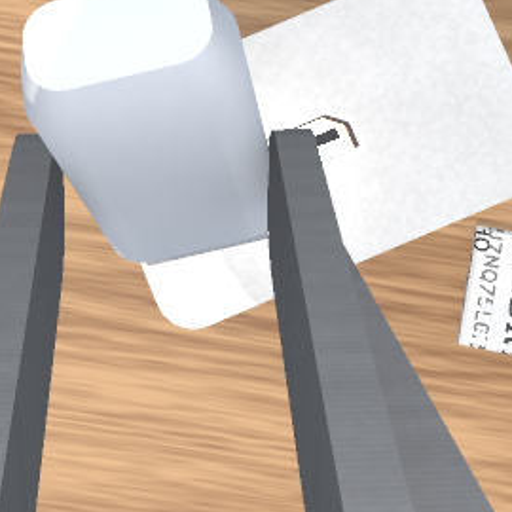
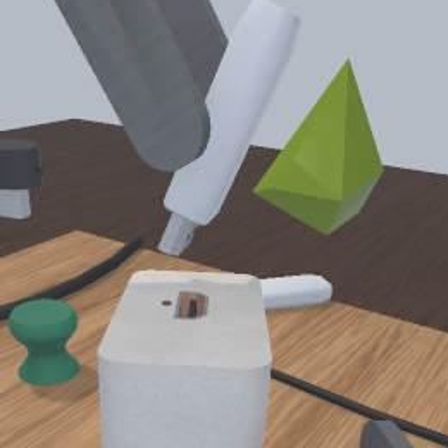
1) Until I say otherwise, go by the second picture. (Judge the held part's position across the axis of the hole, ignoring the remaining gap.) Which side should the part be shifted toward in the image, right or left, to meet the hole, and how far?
Right, 4 mm

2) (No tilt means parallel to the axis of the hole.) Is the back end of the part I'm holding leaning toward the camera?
Yes.

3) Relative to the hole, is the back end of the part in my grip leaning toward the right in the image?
Yes

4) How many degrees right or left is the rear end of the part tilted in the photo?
22° right.

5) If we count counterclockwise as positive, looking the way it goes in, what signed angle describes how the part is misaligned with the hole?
-10°

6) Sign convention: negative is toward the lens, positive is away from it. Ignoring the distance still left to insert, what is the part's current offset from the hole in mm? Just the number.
14
